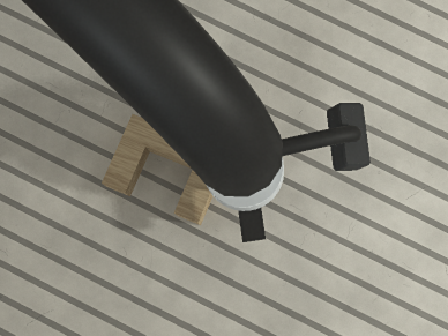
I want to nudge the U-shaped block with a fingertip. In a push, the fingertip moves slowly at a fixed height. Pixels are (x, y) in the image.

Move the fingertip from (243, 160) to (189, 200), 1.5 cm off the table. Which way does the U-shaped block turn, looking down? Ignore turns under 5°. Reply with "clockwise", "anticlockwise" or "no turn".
clockwise
